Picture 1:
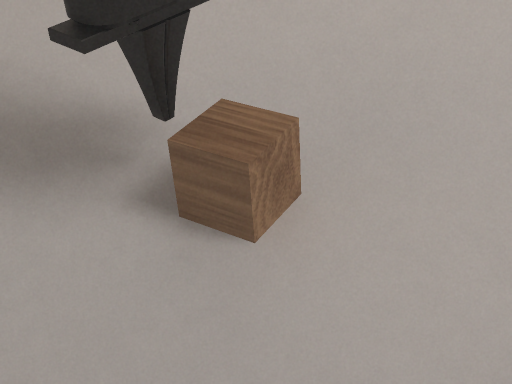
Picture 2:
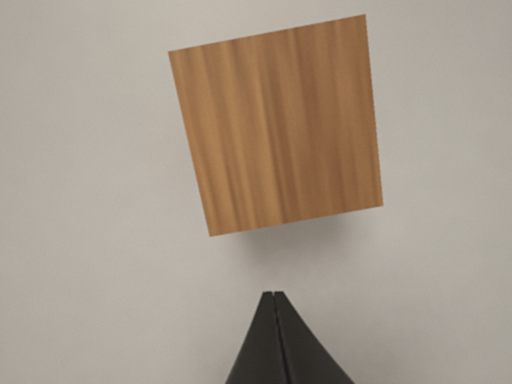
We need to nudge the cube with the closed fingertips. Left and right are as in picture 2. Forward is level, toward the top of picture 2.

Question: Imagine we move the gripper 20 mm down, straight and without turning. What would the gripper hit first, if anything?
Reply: Nothing

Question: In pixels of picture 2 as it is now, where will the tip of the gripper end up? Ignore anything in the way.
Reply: (268, 272)

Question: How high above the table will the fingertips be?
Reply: 10 mm
